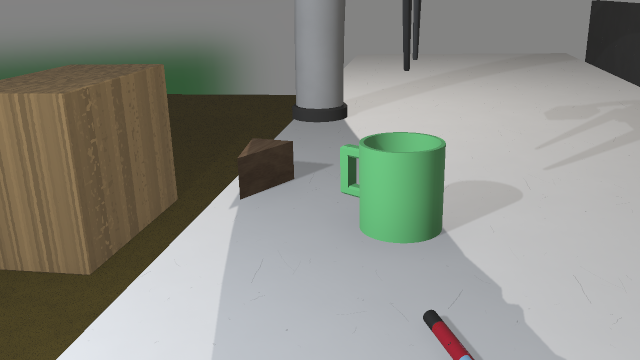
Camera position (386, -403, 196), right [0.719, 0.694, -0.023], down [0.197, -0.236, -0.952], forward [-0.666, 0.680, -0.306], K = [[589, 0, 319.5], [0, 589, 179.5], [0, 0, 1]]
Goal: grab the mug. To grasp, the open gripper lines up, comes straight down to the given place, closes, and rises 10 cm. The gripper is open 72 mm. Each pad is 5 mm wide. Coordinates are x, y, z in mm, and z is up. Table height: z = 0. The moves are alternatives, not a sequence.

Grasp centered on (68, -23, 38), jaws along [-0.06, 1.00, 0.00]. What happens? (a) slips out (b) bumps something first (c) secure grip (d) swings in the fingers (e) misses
c

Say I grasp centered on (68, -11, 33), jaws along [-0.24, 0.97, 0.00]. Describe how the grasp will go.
It's held firmly, and lifts cleanly.

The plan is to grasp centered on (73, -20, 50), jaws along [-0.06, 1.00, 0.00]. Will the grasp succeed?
Yes.

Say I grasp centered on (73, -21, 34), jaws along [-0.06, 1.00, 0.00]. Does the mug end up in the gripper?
Yes

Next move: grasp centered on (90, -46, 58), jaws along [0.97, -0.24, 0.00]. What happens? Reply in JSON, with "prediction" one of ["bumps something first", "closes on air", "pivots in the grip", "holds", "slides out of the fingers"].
{"prediction": "slides out of the fingers"}

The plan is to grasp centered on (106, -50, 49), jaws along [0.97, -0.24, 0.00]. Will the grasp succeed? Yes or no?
No

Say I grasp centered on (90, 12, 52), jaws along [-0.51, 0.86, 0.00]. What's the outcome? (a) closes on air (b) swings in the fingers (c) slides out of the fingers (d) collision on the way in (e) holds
e

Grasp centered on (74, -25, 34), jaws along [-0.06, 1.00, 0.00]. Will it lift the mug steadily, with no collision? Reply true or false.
true
